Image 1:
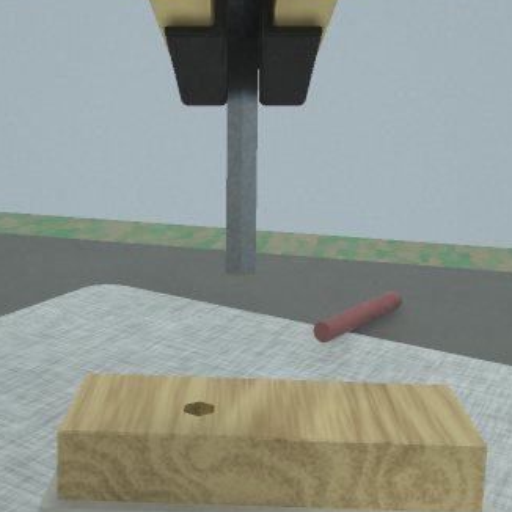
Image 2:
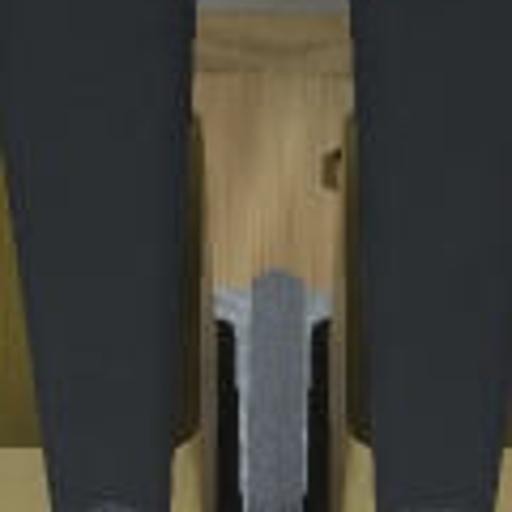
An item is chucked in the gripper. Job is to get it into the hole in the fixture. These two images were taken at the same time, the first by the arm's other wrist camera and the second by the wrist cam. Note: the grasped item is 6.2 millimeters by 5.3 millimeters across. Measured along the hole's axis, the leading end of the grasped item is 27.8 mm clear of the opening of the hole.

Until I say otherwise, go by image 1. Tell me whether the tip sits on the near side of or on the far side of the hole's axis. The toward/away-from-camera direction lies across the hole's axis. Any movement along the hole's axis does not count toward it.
Near side
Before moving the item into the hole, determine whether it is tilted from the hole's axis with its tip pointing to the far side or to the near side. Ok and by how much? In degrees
3.8° to the near side
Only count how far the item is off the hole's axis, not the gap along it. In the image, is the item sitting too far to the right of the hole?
Yes
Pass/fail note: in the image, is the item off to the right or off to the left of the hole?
Off to the right
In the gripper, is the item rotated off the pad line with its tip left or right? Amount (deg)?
0.7° left
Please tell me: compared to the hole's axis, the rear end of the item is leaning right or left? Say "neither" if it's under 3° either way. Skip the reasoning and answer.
neither
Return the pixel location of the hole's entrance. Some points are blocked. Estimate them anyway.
(199, 408)
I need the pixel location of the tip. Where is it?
(240, 274)
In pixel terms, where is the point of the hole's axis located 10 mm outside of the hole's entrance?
(200, 358)
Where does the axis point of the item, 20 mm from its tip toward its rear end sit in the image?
(241, 163)
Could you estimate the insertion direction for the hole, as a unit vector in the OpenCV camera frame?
[-0.03, 0.99, 0.15]
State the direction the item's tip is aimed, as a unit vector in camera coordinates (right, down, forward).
[-0.01, 1.00, 0.09]
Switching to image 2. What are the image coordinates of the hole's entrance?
(347, 171)
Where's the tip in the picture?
(278, 290)
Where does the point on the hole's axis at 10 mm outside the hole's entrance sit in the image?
(346, 223)
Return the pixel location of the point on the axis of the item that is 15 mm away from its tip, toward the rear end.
(276, 393)
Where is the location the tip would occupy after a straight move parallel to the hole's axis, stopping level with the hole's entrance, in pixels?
(286, 137)
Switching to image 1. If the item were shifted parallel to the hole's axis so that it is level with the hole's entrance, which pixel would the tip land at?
(235, 419)
